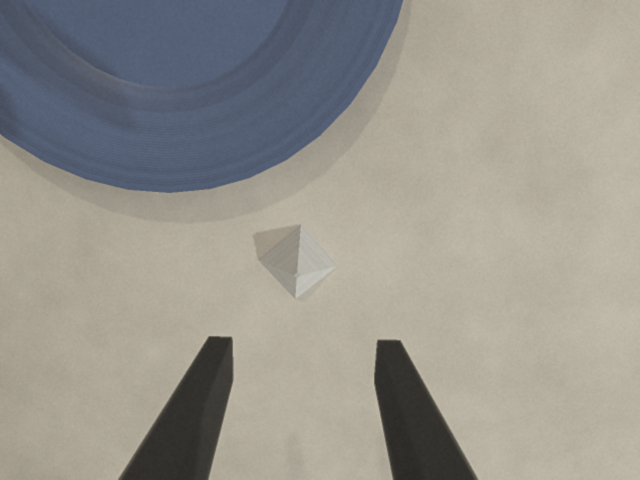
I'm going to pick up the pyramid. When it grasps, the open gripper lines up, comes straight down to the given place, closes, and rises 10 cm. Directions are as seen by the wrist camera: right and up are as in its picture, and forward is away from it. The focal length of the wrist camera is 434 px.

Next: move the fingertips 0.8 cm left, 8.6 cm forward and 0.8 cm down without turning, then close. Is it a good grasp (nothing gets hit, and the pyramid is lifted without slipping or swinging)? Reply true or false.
false

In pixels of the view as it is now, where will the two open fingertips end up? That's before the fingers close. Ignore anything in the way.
(252, 326) and (338, 328)

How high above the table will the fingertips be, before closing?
1.1 cm

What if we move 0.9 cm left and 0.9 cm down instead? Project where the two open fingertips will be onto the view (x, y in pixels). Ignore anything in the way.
(205, 386) and (347, 389)

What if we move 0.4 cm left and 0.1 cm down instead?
(220, 360) and (362, 363)
